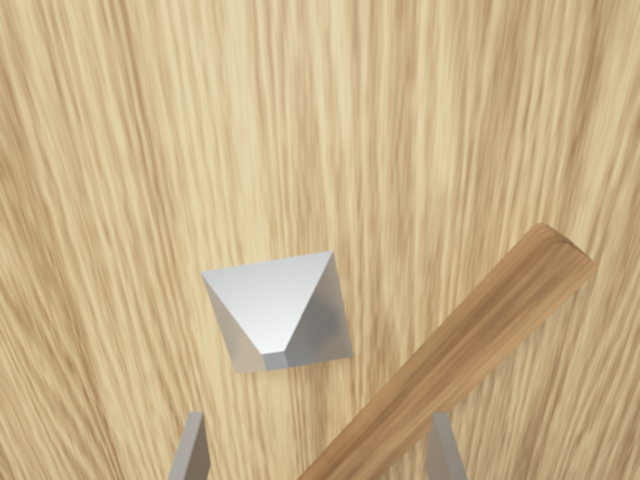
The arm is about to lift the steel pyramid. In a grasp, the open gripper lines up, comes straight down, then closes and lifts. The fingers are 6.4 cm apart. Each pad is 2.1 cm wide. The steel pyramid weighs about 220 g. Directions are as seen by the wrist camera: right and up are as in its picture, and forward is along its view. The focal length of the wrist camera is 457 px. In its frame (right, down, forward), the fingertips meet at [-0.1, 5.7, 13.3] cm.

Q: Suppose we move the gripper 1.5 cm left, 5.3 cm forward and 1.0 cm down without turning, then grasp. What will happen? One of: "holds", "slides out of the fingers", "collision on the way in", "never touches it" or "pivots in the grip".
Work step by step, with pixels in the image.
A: Open fingertips: [203, 404] and [360, 404]
Their height above the table: 1.6 cm
Way in: clear.
Between the pads: nothing. They close 0.7 cm short of it.
Answer: never touches it

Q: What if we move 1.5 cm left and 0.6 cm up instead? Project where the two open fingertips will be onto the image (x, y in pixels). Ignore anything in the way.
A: [155, 416] and [375, 416]
